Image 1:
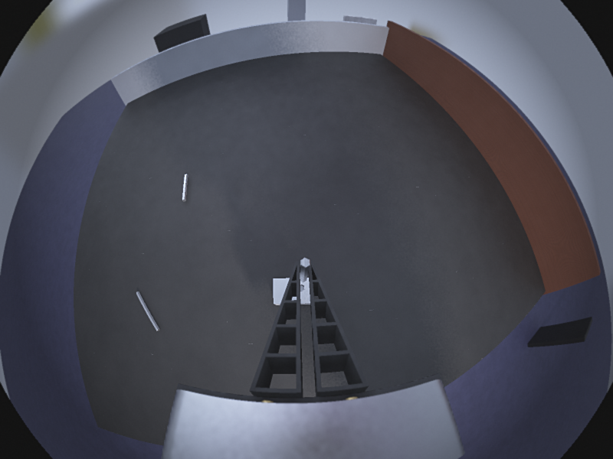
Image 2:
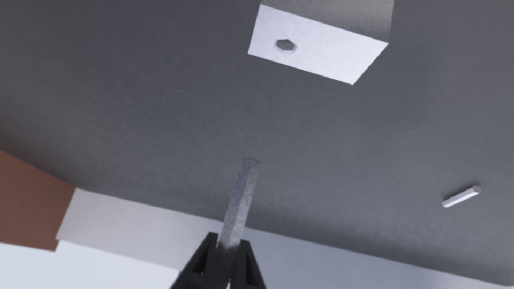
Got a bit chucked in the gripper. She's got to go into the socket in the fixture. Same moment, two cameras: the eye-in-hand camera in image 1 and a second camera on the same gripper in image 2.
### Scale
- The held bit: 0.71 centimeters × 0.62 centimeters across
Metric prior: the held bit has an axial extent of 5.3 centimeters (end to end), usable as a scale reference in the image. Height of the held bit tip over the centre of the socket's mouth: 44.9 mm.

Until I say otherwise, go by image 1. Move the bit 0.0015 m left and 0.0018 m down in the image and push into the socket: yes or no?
Yes. It's already straight, so go ahead.
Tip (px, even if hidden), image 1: (302, 278)
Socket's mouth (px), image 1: (301, 287)
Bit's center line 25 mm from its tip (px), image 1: (303, 272)
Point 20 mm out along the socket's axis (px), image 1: (301, 284)
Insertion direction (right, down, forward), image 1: [-0.02, 0.40, 0.92]
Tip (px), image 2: (251, 160)
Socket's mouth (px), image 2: (284, 46)
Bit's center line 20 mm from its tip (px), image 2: (234, 220)
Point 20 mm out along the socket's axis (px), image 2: (273, 93)
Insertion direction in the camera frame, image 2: [0.23, -0.91, 0.34]
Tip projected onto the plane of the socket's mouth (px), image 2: (279, 48)
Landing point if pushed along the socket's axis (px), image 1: (302, 285)
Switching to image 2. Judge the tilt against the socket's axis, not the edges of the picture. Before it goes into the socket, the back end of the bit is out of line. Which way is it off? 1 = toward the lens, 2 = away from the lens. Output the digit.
2
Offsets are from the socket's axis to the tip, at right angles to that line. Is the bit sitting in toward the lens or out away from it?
out
